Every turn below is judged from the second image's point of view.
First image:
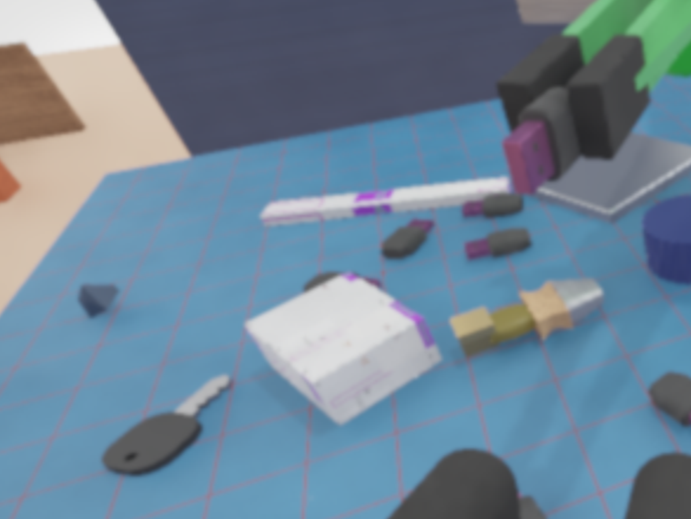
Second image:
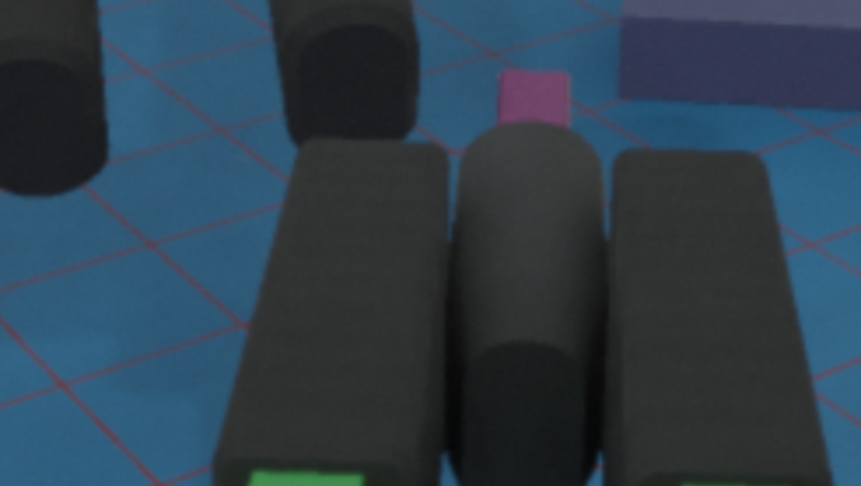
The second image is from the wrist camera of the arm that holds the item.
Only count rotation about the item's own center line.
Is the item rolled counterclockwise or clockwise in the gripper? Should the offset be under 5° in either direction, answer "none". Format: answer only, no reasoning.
none
